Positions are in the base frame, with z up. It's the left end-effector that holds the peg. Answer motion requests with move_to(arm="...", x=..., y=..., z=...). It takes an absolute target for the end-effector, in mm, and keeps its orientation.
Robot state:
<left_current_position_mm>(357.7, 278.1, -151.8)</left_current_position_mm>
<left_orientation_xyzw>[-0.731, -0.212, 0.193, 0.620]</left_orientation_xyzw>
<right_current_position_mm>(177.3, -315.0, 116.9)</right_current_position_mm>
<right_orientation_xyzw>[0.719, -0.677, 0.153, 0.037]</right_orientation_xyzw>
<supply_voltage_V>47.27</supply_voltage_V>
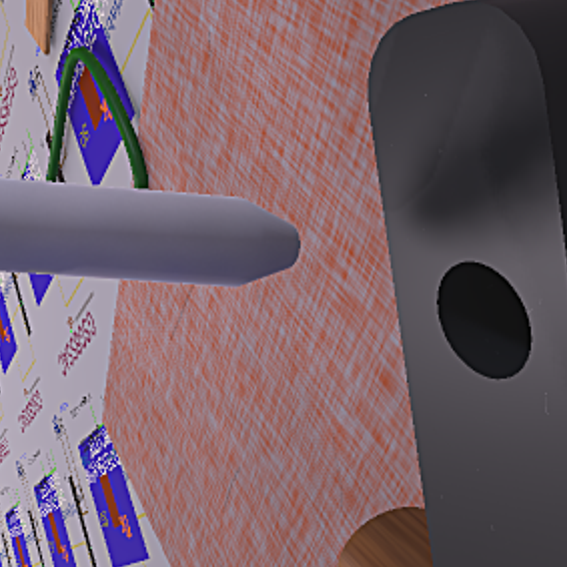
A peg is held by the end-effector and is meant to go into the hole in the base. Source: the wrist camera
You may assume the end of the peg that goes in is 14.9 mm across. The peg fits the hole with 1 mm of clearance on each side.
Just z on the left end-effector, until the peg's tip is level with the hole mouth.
move_to(arm="left", x=357.7, y=278.1, z=-166.1)
